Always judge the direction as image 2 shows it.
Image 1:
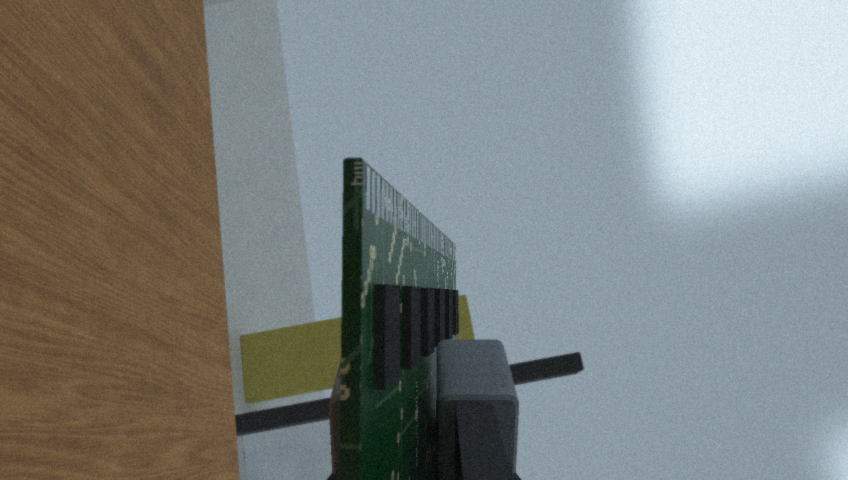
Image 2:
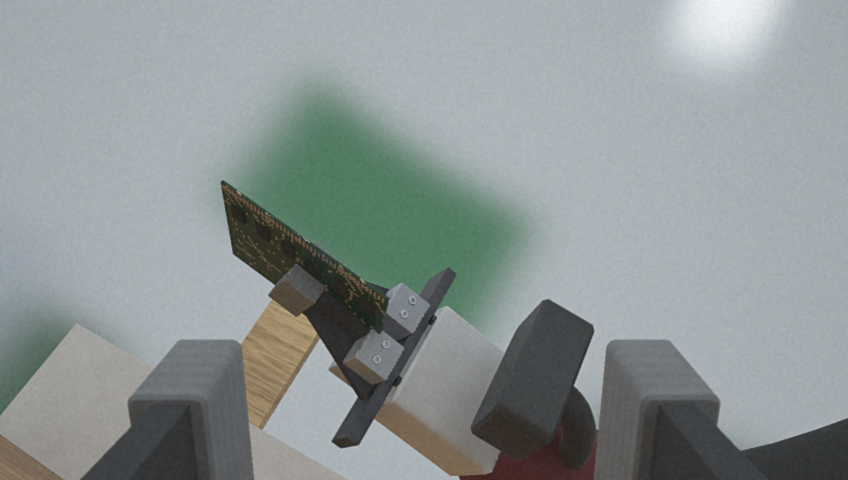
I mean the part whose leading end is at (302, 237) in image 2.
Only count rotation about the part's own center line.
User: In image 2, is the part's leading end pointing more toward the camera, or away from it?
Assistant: toward
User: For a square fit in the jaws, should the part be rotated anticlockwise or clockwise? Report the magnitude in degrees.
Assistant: anticlockwise, 8°
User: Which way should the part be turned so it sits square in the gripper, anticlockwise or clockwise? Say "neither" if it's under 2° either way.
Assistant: anticlockwise
